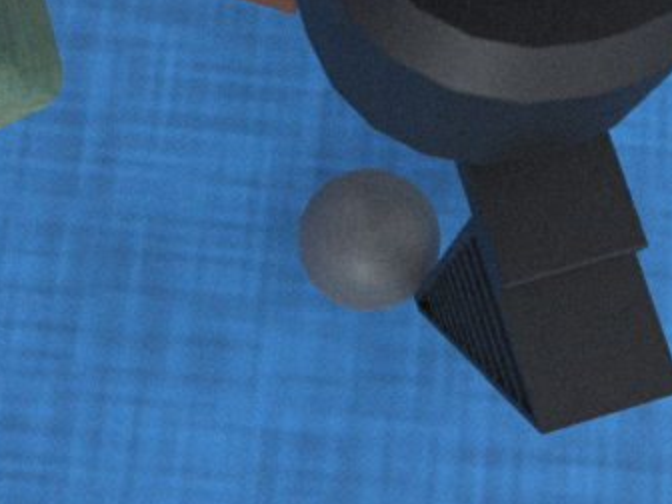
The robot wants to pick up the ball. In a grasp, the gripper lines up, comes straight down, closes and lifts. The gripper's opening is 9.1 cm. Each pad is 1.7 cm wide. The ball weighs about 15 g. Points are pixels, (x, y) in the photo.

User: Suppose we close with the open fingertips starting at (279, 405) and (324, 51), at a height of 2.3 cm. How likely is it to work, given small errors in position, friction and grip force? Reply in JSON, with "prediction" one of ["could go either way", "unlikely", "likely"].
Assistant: {"prediction": "could go either way"}
